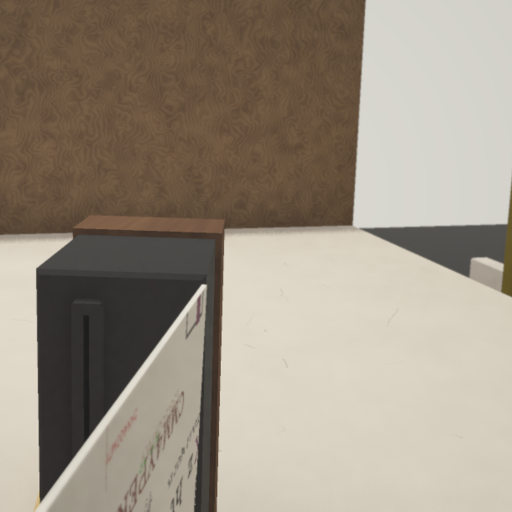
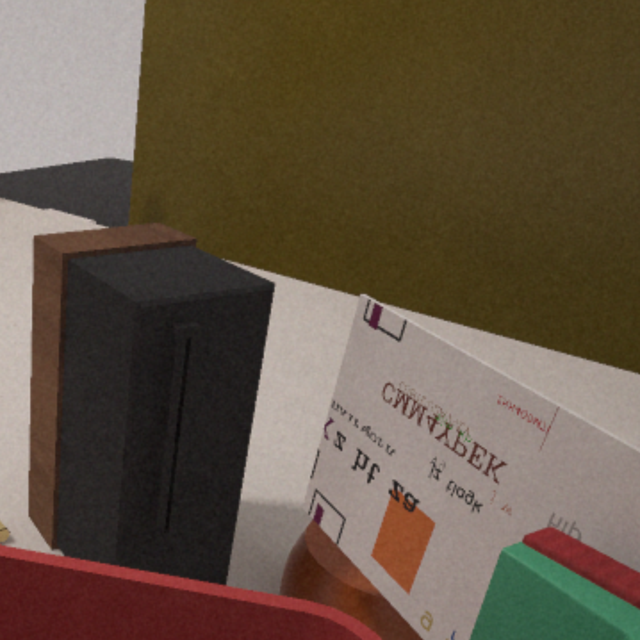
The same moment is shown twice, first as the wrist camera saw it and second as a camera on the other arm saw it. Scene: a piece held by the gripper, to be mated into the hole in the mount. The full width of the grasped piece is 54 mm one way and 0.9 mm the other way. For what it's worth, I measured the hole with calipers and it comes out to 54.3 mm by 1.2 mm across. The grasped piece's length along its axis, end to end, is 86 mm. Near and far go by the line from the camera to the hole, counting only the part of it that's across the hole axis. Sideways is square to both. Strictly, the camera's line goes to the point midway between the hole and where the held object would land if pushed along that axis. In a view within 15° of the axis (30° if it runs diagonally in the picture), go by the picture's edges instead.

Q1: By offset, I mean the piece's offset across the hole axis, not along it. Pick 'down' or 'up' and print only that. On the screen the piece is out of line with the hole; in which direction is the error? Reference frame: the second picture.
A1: up
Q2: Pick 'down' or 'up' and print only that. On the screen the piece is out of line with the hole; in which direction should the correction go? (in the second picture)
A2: down
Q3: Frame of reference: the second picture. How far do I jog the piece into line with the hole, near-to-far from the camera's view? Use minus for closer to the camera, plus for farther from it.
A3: -11 mm
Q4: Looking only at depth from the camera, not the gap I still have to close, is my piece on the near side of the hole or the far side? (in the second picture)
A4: It's on the far side.
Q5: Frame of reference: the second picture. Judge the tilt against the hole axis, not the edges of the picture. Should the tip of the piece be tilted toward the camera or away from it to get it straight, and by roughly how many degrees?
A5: Toward the camera, 5.8°
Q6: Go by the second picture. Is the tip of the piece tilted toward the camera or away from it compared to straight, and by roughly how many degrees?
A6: Away from the camera, 5.8°
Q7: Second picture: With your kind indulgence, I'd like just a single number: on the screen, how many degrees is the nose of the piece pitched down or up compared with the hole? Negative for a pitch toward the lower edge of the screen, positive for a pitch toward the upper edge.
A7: +6.9°
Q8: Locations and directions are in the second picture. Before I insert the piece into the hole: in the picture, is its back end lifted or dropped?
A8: Dropped
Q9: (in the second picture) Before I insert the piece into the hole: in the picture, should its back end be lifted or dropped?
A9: Lifted
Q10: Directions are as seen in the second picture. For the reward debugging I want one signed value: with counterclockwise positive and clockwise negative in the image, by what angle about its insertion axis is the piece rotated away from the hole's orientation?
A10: -2.0°
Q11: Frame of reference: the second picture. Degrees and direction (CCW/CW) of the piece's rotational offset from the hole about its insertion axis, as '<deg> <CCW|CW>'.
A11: 2.0 CW
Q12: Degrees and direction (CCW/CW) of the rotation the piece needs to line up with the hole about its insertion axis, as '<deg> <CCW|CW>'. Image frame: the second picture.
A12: 2.0 CCW
